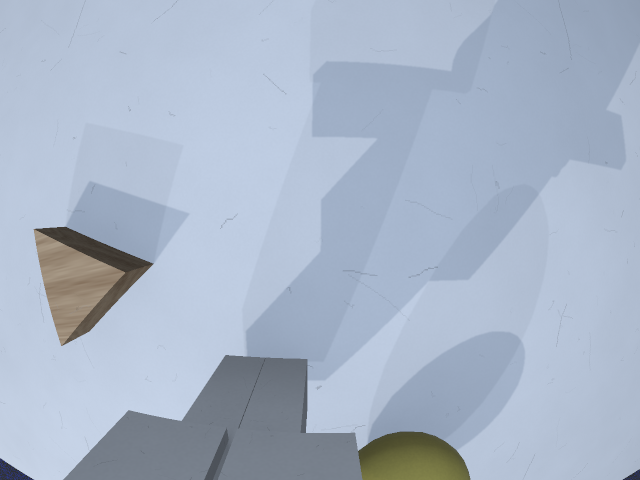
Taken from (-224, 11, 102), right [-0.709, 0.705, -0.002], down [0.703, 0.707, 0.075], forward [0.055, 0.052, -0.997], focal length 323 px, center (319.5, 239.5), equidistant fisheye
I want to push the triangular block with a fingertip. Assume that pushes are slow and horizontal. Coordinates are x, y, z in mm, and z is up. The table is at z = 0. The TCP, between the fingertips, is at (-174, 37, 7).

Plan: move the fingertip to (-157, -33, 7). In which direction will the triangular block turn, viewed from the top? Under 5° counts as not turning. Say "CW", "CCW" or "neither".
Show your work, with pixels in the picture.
The push goes from (266, 381) to (98, 265).
In the picture, it goes mostly left.
The center of mass is at (83, 279). Projected to the push's height, it's at (87, 278).
The push's line passes above the center of mass.
Pushing left, above the center of mass, turns it counterclockwise.
Answer: CCW

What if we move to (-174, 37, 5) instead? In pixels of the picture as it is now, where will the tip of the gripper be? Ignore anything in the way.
(267, 379)
